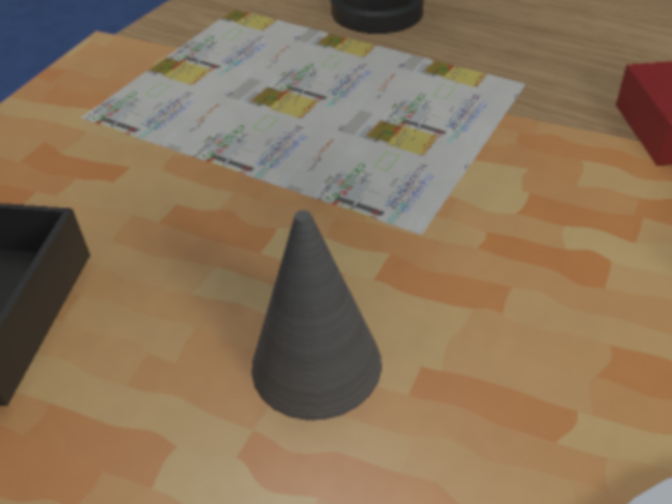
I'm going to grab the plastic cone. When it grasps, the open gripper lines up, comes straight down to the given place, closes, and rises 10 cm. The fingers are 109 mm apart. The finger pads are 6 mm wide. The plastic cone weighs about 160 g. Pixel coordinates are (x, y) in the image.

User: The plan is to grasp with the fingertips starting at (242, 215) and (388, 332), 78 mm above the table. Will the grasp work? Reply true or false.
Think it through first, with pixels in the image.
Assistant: Way in: clear.
The fingers overlap it by 34 mm from their tips.
Width at the pads: 27 mm
Once gripped, the pads press on it about 15° from head-on.
Weight: about 160 g
Center of mass: (313, 329), 0 mm horizontally from the middle of where it's gripped
The pads can hold that.
Answer: true
